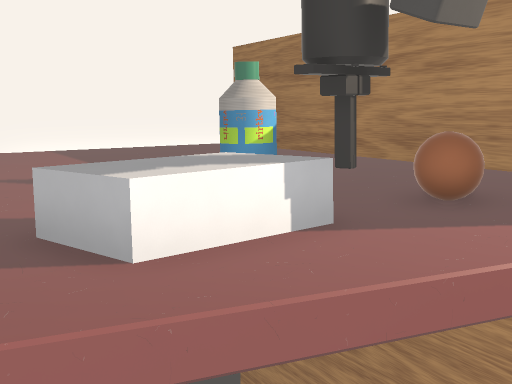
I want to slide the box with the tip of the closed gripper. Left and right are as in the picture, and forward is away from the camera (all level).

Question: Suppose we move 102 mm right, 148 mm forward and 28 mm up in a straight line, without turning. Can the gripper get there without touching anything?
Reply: Yes.
